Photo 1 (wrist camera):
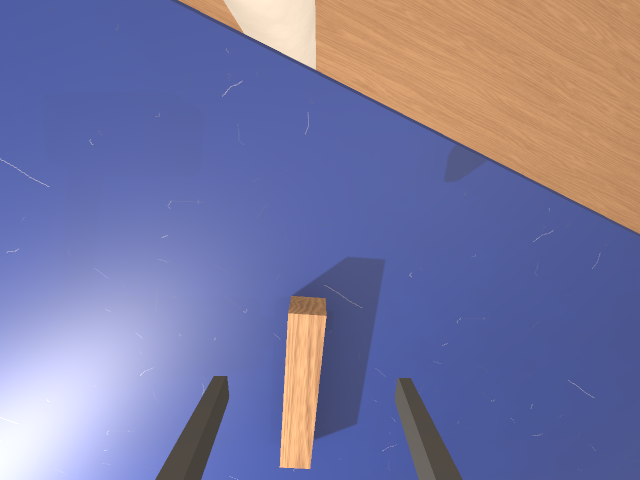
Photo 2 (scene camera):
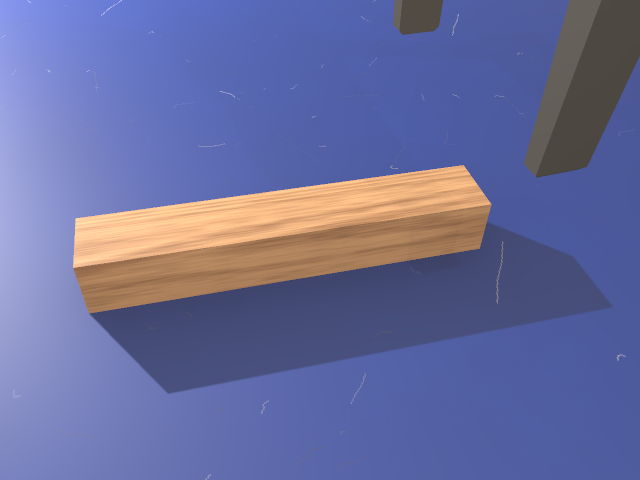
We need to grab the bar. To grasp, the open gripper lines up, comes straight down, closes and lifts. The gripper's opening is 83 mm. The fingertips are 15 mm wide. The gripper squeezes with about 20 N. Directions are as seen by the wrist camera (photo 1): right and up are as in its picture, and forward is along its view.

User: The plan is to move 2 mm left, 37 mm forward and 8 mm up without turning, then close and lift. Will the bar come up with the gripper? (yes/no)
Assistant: no

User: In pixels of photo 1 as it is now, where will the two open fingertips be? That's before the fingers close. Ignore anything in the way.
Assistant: [244, 341] and [375, 343]

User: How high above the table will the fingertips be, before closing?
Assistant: 27 mm

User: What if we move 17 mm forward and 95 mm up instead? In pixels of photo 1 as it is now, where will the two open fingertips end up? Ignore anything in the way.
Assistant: [238, 198] and [387, 201]

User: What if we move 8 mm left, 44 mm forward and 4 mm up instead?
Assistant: [239, 344] and [365, 346]

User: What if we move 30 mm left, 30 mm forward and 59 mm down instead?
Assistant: [196, 457] and [333, 458]

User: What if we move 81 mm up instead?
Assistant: [228, 220] and [396, 223]
